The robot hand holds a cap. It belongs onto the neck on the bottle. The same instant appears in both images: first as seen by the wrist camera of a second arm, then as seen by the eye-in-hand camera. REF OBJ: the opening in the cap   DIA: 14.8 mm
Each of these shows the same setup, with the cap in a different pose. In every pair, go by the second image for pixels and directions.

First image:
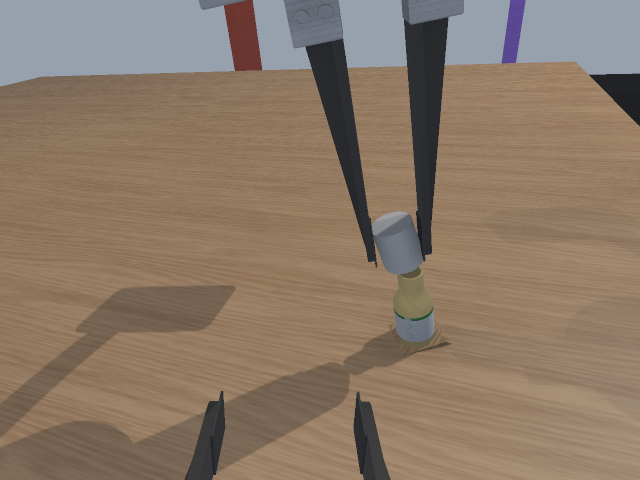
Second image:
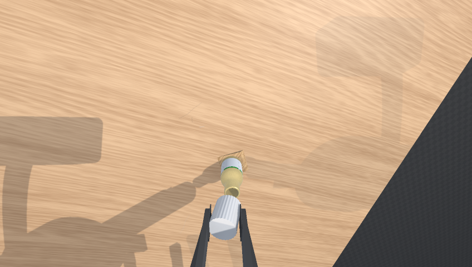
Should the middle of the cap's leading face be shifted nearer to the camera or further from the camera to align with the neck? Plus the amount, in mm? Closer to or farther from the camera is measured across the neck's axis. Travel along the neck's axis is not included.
3 mm nearer

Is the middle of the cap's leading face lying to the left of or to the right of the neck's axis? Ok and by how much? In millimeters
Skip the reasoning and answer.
3 mm left

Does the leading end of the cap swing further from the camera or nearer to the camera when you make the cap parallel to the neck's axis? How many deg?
1° nearer
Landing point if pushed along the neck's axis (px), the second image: [228, 196]
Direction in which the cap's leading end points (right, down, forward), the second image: [0.16, -0.36, 0.92]

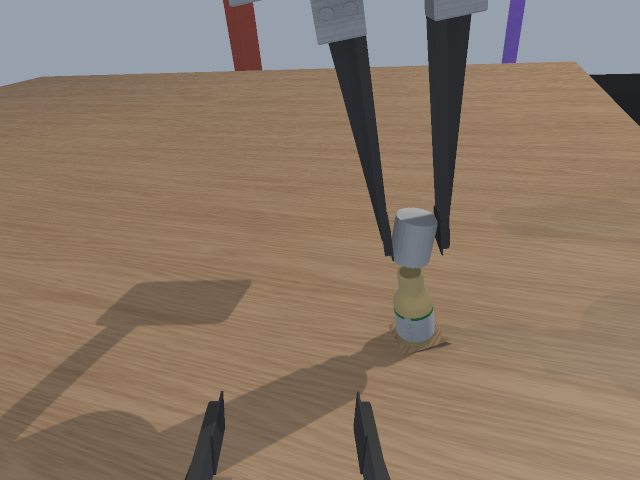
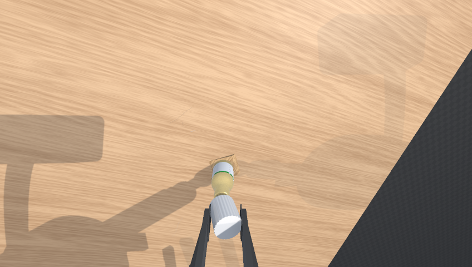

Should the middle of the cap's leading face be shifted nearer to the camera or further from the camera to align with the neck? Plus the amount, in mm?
1 mm further

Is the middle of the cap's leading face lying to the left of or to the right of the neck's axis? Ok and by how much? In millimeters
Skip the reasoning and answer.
0 mm

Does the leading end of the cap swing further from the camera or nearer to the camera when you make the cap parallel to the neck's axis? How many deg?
4° nearer
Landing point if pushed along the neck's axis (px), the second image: [221, 197]
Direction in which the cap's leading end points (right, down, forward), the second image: [-0.28, -0.31, 0.91]

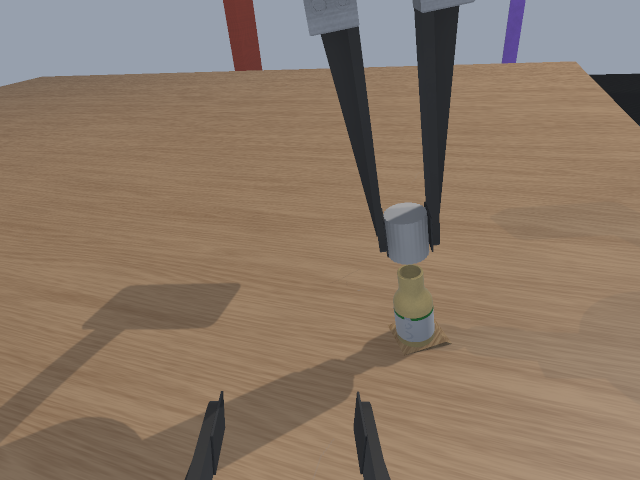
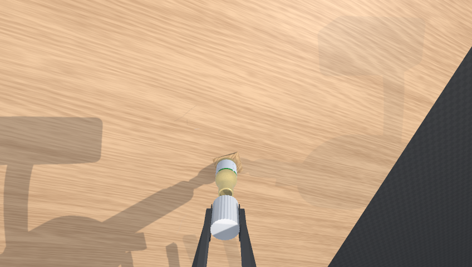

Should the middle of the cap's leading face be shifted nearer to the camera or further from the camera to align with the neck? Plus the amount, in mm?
0 mm

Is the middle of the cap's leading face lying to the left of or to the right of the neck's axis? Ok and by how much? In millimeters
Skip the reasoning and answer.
0 mm

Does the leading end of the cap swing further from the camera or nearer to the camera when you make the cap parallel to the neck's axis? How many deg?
0°
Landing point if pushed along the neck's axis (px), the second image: [225, 194]
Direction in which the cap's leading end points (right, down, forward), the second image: [-0.03, -0.38, 0.92]

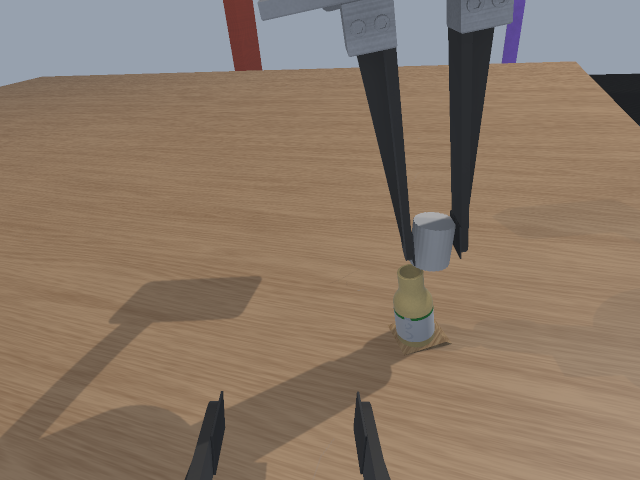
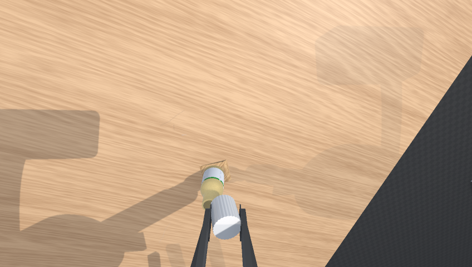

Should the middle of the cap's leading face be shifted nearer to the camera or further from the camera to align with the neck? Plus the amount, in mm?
4 mm further

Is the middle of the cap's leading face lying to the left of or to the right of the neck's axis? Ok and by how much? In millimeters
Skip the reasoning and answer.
10 mm right

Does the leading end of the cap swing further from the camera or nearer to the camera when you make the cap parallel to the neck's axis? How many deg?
4° nearer
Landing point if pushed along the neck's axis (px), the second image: [222, 202]
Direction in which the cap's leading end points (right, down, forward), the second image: [-0.21, -0.31, 0.93]

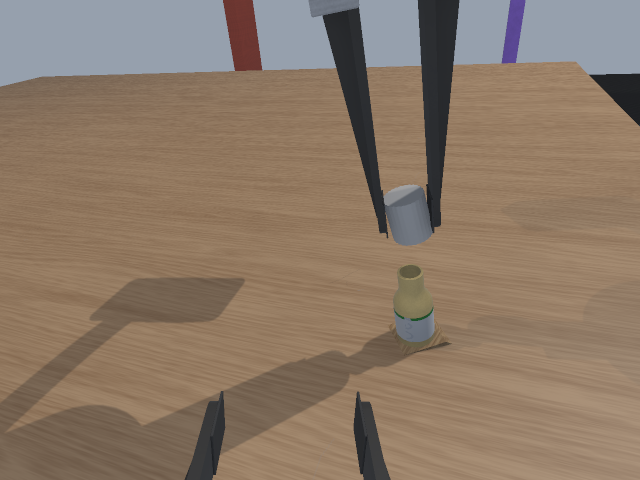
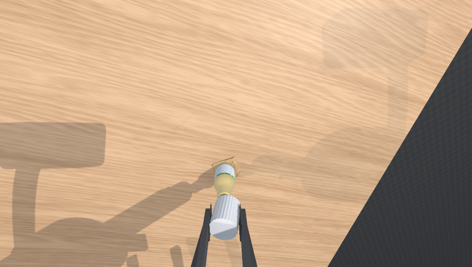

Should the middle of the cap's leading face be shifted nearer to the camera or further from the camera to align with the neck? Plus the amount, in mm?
8 mm further

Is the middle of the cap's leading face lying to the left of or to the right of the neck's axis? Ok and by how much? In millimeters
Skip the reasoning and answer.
3 mm right
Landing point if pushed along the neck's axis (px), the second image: [228, 190]
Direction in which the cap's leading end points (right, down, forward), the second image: [0.11, -0.37, 0.92]

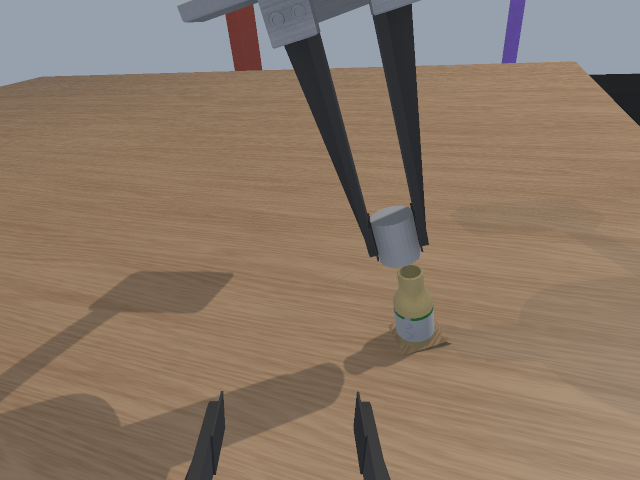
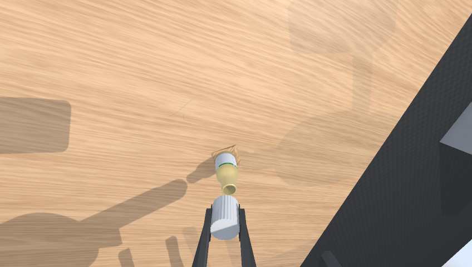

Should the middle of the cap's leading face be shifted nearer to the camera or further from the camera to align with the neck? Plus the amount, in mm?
2 mm nearer

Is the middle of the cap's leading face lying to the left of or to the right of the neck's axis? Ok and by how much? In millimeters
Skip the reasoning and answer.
4 mm left

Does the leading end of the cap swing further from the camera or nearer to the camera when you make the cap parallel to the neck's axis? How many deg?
6° nearer
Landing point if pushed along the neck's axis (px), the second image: [224, 193]
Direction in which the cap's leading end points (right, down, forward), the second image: [-0.03, -0.38, 0.92]
